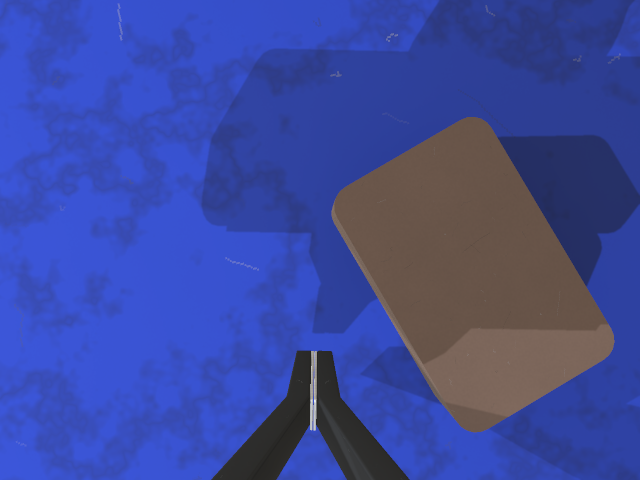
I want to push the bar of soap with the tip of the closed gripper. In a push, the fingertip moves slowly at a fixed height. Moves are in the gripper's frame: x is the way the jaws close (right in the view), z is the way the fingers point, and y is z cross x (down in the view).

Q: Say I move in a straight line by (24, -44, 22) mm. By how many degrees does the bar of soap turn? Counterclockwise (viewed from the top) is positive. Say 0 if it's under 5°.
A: -25

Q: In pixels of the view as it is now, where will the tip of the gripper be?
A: (389, 218)

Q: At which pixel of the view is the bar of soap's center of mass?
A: (460, 271)

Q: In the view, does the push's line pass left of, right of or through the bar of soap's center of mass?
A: Left of it

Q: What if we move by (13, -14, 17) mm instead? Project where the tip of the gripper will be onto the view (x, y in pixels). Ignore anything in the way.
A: (350, 303)

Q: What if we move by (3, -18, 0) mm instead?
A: (325, 319)
